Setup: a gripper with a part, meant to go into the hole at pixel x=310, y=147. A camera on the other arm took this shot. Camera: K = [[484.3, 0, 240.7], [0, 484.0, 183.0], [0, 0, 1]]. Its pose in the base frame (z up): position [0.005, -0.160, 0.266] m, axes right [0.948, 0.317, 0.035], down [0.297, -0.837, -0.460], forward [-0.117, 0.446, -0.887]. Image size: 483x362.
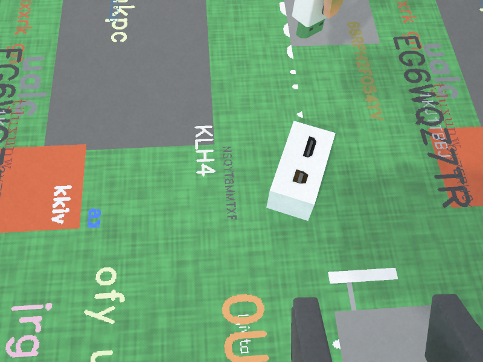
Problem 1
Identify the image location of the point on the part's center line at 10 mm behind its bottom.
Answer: [315, 12]

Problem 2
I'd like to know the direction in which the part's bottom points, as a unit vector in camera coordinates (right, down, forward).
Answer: [-0.07, 0.56, 0.82]

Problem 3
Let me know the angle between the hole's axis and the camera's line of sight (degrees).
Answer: 33°

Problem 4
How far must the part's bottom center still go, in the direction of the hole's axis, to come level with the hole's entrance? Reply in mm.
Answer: 85 mm

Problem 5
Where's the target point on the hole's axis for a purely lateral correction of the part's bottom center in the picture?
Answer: [341, 43]

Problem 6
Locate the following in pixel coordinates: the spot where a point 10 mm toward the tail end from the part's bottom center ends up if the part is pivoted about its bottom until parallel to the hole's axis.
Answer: [314, 14]

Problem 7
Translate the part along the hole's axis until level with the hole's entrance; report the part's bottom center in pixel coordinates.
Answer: [287, 137]

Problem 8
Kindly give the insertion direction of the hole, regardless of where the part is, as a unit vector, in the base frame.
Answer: [0.00, 0.00, -1.00]

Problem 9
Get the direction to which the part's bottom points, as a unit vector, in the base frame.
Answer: [0.01, -0.13, -0.99]

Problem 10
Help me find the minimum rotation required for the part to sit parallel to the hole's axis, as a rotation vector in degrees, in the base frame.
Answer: [7, 0, 0]

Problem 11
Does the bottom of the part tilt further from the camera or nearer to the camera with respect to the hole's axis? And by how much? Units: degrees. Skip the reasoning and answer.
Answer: nearer, 7°

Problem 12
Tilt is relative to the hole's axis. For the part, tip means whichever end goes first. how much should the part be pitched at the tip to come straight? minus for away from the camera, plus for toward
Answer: -7°

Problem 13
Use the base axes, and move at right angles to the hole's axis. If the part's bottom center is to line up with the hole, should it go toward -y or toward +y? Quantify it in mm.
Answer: -y, 2 mm

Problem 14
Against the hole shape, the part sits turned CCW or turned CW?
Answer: CW

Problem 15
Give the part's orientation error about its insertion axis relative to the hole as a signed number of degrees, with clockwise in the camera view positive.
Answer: 32°

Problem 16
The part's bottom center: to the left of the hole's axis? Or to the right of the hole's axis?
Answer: left

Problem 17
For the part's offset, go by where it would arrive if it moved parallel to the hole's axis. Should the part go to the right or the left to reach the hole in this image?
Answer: The right

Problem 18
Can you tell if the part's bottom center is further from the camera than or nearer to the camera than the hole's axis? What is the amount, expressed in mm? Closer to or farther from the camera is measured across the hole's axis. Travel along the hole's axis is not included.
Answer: further, 3 mm

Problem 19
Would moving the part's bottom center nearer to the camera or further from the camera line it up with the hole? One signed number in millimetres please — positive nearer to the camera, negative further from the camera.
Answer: 3
